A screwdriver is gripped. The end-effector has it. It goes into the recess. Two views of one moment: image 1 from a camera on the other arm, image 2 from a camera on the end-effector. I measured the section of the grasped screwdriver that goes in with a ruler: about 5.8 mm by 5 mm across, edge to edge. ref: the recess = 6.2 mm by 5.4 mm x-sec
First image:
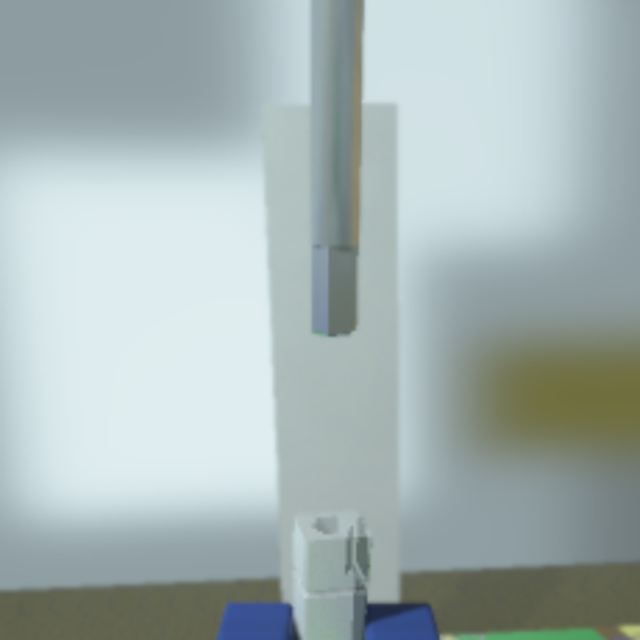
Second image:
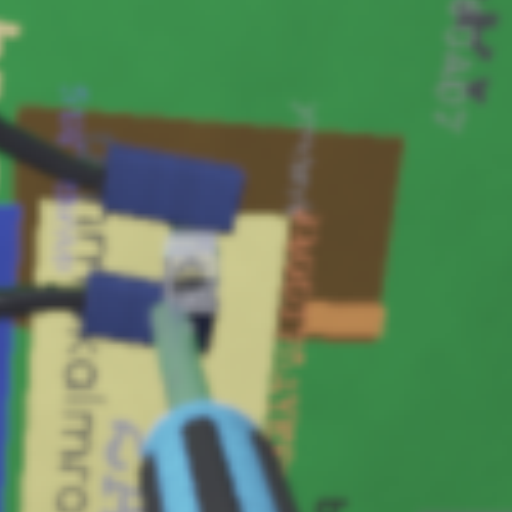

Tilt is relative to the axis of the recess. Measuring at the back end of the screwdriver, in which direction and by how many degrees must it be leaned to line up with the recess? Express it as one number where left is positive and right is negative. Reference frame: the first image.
-1.5°
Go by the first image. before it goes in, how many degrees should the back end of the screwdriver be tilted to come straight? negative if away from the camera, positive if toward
+5.5°
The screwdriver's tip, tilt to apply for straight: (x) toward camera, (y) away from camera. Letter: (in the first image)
y
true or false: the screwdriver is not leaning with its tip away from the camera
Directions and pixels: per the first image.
true
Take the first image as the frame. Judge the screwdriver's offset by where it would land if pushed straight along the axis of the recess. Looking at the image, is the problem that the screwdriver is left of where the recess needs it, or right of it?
It's left of it.
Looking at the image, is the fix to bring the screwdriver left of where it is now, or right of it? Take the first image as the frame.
The fix is to bring it right.
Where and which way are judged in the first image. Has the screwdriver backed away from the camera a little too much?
No
